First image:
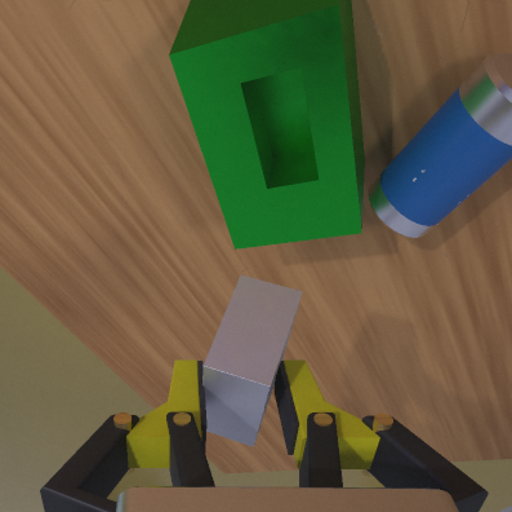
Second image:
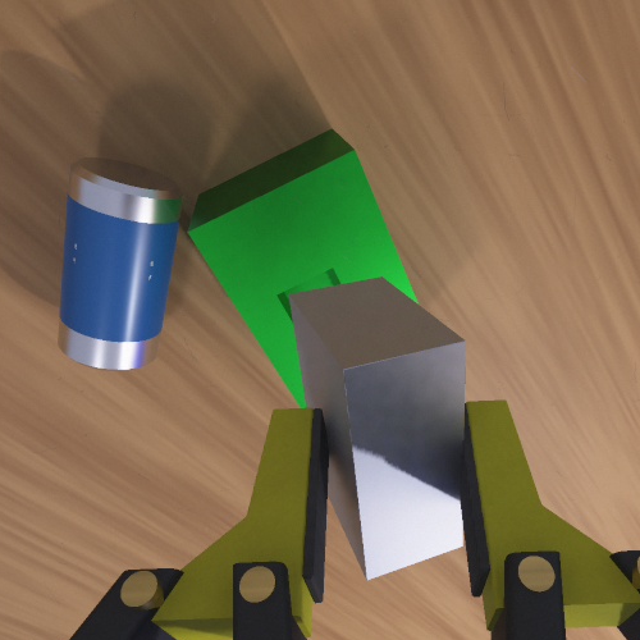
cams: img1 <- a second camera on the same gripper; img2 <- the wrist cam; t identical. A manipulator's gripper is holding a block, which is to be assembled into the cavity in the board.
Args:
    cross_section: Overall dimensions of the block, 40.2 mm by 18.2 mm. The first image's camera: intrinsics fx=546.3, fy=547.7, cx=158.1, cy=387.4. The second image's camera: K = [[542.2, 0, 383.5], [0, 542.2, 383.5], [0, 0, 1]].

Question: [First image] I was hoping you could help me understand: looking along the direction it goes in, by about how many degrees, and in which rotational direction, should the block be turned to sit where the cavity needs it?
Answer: 19.8° counterclockwise

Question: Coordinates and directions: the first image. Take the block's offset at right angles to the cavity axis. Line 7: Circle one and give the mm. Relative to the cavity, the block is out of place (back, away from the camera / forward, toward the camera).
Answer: Back, away from the camera, 22.6 mm

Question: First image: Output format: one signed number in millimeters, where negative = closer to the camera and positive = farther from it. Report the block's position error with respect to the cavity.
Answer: 22.6

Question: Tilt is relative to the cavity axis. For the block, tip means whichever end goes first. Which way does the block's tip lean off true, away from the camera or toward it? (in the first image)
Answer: Toward

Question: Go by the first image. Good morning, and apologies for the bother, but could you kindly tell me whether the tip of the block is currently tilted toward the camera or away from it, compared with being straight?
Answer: Toward

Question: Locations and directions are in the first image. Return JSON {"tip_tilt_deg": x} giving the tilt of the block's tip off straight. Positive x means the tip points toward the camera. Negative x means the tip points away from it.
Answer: {"tip_tilt_deg": 2.9}

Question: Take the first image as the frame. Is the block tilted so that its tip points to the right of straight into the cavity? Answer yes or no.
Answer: yes

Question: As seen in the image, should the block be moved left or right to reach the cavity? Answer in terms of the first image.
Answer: Left
